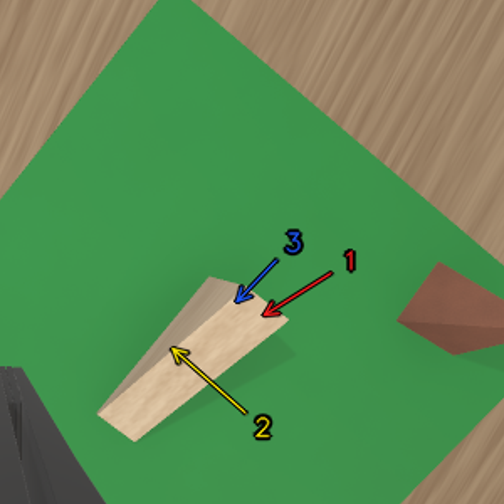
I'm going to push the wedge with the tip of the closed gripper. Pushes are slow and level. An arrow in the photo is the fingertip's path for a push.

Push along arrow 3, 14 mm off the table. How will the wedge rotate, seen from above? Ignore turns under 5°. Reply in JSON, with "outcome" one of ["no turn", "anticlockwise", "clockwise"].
{"outcome": "no turn"}
